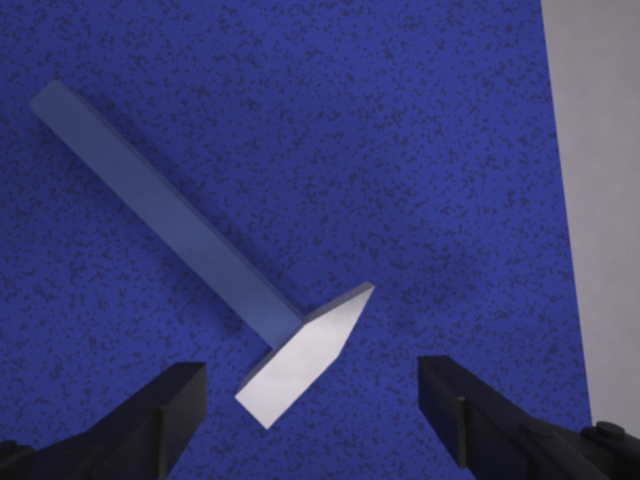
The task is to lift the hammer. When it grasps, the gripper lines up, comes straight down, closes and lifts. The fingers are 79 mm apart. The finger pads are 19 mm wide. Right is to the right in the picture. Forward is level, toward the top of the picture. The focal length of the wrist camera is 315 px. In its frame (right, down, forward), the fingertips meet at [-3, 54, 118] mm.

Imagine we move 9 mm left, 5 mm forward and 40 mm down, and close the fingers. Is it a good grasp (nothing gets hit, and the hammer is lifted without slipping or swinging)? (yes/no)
yes

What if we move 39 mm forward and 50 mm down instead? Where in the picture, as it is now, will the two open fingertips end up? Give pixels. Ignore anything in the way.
[238, 272] and [385, 269]

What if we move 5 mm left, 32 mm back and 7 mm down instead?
[200, 462] and [400, 455]

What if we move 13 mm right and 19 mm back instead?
[240, 437] and [450, 430]
